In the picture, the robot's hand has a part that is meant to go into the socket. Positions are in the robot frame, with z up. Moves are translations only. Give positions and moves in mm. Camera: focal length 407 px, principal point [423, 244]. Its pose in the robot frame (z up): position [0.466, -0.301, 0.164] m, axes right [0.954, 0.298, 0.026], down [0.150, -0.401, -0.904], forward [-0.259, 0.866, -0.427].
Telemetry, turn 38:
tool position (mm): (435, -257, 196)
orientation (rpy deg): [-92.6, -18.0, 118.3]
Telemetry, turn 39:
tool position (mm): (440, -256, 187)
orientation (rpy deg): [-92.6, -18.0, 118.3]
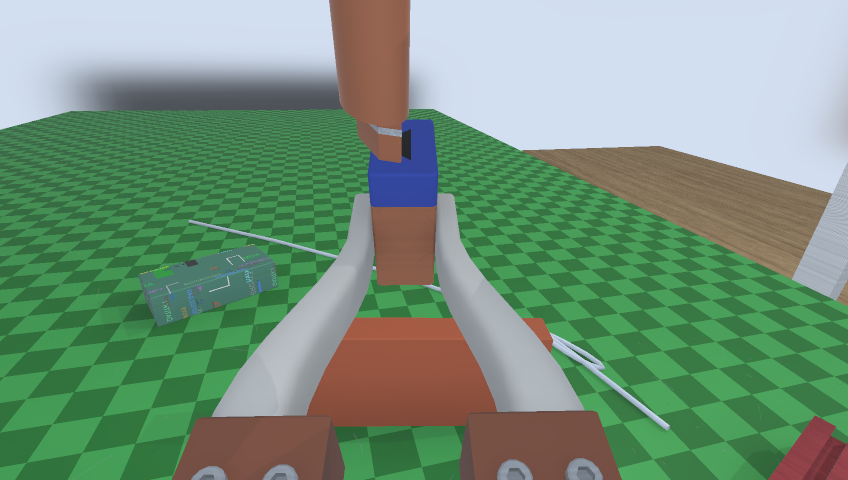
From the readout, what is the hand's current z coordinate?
187 mm
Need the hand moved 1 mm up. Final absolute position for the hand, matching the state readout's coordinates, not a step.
(440, -256, 188)
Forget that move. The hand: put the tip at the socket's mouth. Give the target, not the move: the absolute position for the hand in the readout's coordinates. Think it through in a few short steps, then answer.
Now at (440, -256, 187)
Move by (-4, 25, -5)
x: 440 - 4 = 436
y: -256 + 25 = -231
z: 187 - 5 = 182
Answer: (436, -231, 182)
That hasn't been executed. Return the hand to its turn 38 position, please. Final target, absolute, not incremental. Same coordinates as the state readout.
(435, -257, 196)
